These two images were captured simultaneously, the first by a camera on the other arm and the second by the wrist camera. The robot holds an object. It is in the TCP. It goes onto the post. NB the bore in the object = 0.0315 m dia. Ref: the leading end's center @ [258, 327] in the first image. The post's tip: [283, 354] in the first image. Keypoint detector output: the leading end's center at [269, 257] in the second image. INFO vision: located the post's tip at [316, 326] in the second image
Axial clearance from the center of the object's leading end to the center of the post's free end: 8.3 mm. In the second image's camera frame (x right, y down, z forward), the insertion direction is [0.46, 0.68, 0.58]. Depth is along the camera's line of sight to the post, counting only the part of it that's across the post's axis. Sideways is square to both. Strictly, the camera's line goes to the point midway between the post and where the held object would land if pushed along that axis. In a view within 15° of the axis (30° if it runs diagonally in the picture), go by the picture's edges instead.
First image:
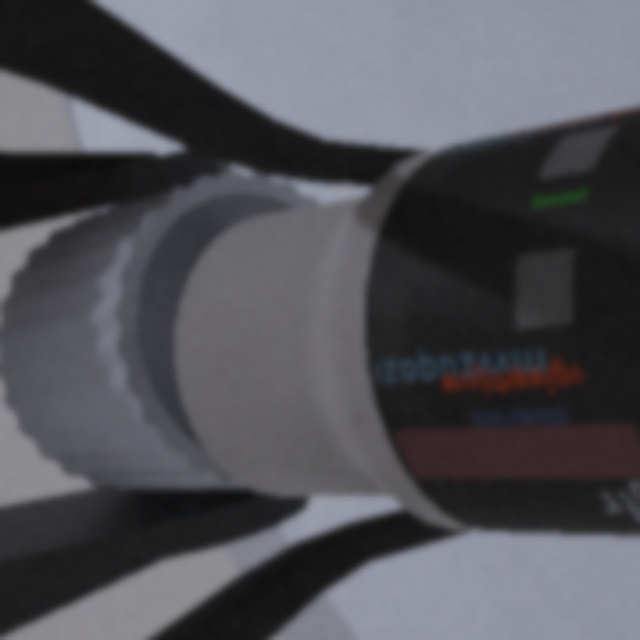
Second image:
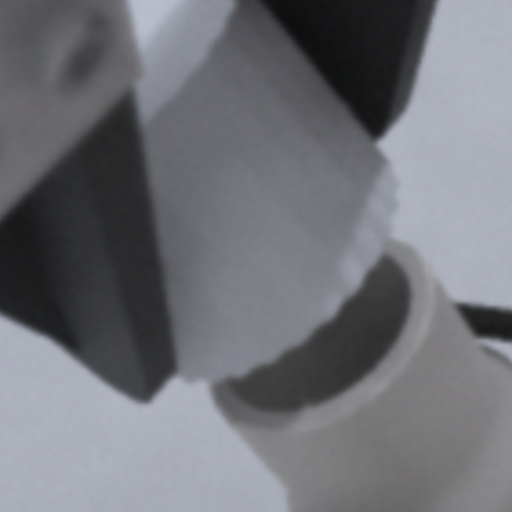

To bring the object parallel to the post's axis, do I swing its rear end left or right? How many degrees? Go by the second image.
6° right
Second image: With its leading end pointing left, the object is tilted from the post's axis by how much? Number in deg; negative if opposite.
-6
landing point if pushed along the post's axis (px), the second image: [302, 302]
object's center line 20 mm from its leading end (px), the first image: [168, 343]
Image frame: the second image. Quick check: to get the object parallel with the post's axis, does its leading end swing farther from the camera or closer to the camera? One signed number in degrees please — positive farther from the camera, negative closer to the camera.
+5
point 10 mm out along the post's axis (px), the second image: [275, 271]
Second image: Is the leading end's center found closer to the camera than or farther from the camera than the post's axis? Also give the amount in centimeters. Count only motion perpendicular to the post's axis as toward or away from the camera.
0.53 cm farther
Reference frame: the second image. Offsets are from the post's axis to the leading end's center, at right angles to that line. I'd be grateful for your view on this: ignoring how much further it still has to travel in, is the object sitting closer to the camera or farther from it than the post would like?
farther
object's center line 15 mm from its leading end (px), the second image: [190, 173]
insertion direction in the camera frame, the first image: [0.77, -0.08, -0.63]
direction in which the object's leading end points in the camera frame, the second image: [0.56, 0.65, 0.51]
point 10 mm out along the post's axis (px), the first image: [224, 359]
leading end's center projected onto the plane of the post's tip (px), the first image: [308, 321]
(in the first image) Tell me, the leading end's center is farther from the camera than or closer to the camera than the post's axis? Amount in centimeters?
0.42 cm farther
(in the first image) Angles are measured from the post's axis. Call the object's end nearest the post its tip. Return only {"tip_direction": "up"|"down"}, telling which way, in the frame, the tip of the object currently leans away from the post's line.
{"tip_direction": "up"}
